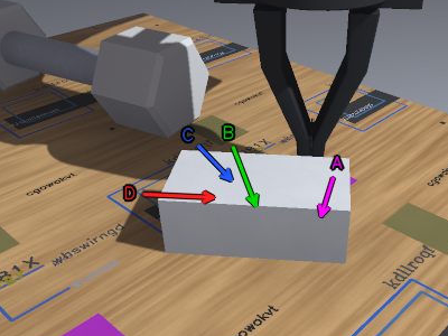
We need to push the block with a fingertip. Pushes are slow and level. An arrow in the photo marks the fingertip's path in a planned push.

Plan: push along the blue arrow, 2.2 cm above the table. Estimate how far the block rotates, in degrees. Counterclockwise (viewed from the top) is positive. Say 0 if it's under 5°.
22
